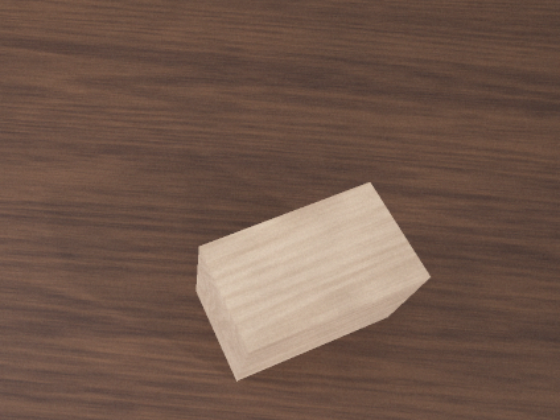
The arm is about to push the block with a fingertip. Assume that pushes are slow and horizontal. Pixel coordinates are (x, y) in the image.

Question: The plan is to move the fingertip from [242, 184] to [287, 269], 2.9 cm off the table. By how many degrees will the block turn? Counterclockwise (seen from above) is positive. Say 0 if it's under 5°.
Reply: 0
